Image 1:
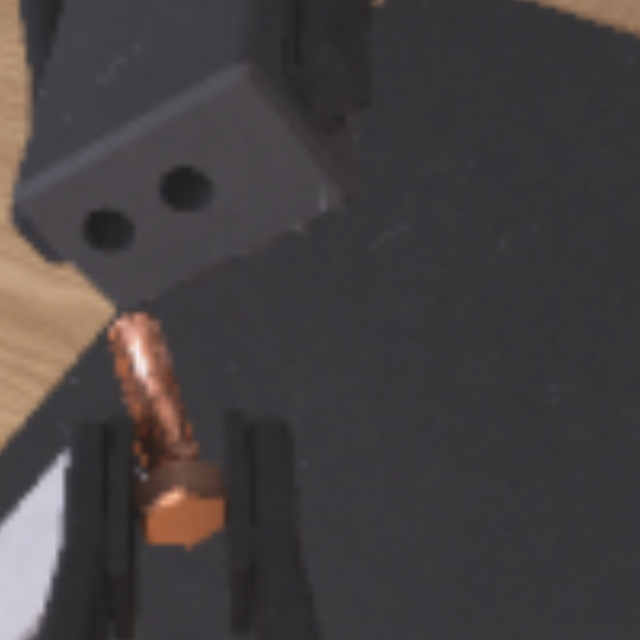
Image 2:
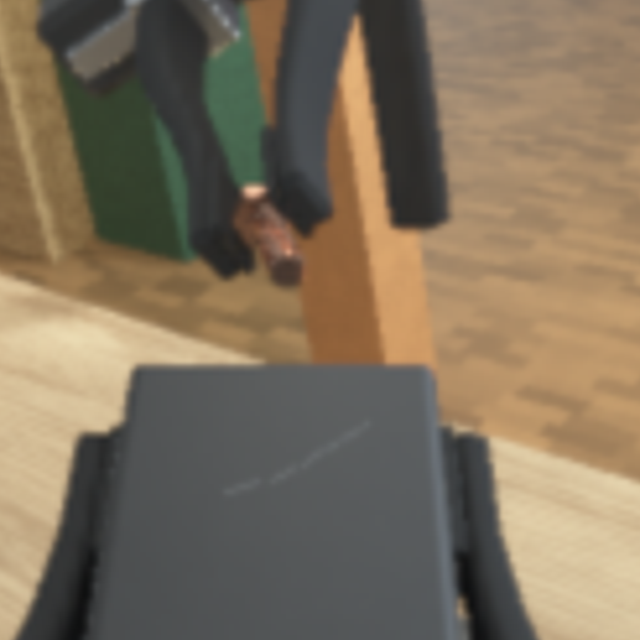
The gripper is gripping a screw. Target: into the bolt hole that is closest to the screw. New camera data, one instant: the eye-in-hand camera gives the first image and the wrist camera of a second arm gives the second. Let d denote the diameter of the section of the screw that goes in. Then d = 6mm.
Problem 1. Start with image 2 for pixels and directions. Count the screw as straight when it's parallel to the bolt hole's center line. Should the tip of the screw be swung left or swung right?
It should be swung left.
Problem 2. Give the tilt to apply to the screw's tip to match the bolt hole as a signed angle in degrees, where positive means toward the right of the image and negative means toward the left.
-10°
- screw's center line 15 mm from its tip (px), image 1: [161, 429]
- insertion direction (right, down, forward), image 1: [0.08, -0.65, 0.76]
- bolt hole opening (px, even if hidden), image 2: [269, 421]
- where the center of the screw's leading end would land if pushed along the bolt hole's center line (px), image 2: [283, 402]
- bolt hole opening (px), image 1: [186, 190]
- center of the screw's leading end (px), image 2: [287, 271]
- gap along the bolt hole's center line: 29 mm
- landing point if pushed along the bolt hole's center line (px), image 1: [158, 178]
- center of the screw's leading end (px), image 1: [134, 329]
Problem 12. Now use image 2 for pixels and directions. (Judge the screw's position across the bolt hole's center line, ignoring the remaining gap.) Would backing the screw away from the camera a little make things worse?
No
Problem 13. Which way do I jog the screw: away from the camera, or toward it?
away
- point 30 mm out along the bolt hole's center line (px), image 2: [275, 285]
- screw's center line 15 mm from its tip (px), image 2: [272, 236]
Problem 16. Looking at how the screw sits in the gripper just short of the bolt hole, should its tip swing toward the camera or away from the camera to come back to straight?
Its tip should swing 15° away from the camera.
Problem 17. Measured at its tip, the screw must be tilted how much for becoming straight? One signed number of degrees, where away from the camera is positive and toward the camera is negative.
+15°
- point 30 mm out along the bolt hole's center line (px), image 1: [164, 348]
